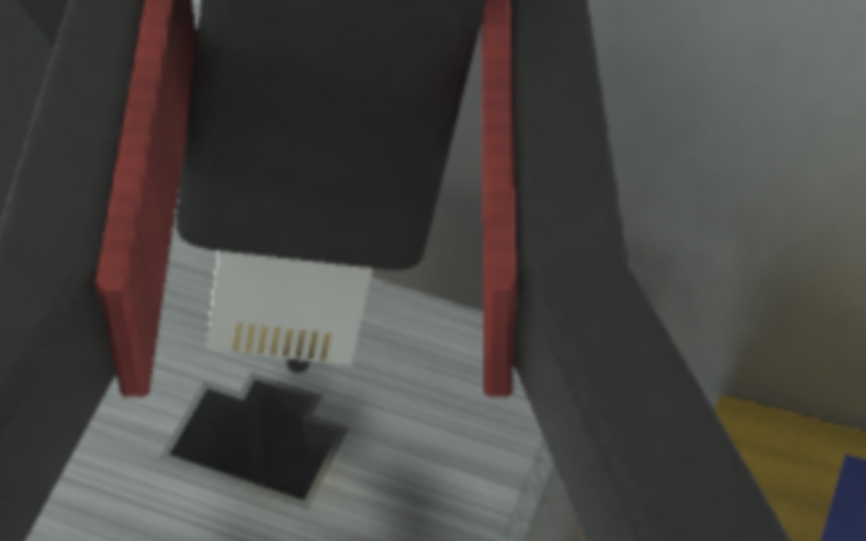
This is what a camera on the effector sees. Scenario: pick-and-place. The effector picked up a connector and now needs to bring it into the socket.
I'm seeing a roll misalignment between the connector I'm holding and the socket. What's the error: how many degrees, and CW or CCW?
21° CCW

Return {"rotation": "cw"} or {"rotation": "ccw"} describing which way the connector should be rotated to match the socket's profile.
{"rotation": "cw"}

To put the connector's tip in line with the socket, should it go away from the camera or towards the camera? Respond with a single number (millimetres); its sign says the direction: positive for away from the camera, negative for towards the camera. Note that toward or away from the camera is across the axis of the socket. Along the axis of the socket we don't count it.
-5.7

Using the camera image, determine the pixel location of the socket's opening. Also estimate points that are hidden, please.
(254, 443)

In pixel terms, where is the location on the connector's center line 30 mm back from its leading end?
(328, 62)

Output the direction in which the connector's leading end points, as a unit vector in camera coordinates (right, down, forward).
[-0.17, 0.73, 0.66]

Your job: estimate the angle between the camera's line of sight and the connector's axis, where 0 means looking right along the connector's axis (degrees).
39°

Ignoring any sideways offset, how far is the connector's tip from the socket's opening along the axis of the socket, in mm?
7.3 mm

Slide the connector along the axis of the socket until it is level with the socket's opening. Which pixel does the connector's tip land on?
(287, 380)
